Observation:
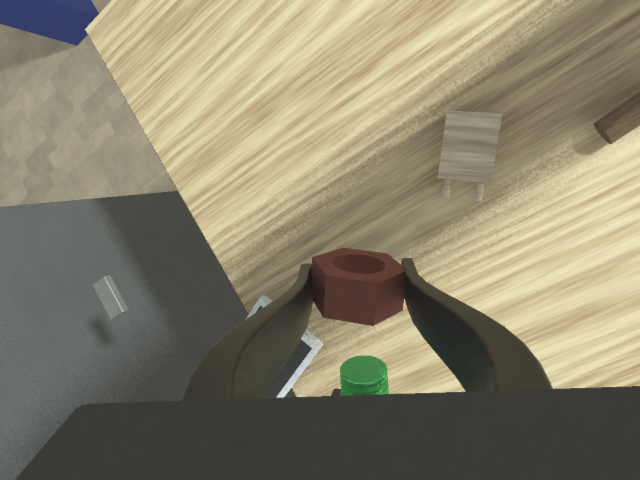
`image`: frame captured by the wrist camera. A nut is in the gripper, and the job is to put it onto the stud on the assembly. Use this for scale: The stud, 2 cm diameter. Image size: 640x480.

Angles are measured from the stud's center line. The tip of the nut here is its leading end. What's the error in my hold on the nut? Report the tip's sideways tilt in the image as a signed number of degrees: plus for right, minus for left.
-8°
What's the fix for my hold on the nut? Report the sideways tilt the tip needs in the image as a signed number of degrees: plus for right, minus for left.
8°
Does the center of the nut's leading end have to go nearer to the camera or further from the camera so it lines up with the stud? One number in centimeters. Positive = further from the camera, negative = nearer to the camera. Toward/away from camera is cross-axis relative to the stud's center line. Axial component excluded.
-0.3
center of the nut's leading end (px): x=355, y=303
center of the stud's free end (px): x=363, y=367
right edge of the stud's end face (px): x=385, y=366
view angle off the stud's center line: 57 degrees
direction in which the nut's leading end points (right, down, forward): [-0.06, 0.95, 0.31]
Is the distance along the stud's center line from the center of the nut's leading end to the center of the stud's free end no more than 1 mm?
no
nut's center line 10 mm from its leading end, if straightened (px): x=353, y=280
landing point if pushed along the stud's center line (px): x=359, y=363
